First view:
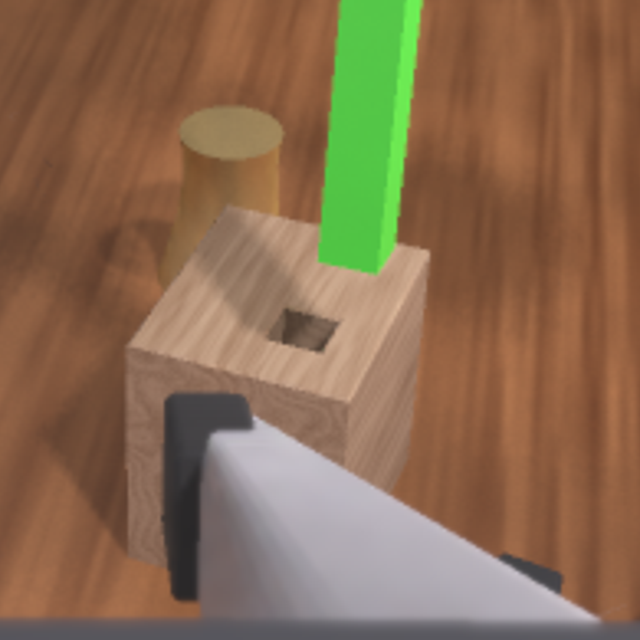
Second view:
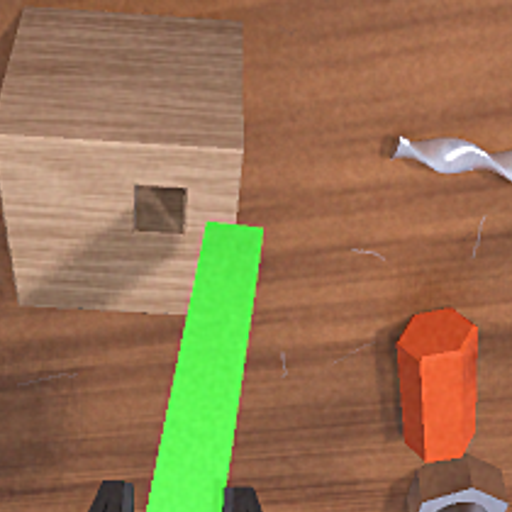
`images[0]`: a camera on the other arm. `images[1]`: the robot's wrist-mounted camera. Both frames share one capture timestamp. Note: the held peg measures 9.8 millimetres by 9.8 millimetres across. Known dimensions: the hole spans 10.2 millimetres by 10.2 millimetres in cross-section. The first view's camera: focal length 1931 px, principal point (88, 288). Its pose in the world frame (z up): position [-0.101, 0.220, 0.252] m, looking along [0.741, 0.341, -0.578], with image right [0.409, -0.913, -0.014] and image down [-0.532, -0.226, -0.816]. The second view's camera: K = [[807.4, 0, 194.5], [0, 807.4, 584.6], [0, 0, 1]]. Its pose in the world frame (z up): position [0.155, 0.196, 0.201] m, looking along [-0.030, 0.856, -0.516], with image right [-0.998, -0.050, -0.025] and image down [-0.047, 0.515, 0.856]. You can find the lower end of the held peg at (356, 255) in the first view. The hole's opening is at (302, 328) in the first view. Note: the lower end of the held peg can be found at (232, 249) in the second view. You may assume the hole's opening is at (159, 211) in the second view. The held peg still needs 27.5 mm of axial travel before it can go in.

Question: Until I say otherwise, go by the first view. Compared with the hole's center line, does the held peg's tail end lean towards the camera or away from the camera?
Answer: away
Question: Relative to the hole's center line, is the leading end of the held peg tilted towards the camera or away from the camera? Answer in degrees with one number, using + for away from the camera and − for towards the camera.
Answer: -6
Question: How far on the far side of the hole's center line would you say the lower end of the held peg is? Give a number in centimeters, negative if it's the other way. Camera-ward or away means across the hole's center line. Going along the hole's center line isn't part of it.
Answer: -1.69
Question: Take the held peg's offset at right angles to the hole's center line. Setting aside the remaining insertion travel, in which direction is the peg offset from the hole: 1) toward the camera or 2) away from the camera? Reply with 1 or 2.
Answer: 1
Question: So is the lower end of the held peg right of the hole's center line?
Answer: yes
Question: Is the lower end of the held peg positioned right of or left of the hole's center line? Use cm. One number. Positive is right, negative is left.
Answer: 0.80
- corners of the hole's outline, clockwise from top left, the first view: (284, 305), (339, 319), (320, 351), (264, 337)
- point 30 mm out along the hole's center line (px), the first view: (311, 182)
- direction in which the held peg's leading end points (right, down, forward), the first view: [-0.02, 0.87, 0.49]
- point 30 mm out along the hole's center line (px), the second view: (151, 311)
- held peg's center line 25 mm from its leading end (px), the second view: (215, 350)
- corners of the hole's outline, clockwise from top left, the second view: (133, 187), (184, 190), (182, 235), (134, 232)
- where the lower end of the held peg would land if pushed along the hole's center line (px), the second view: (232, 157)
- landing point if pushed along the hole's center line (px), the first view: (345, 391)
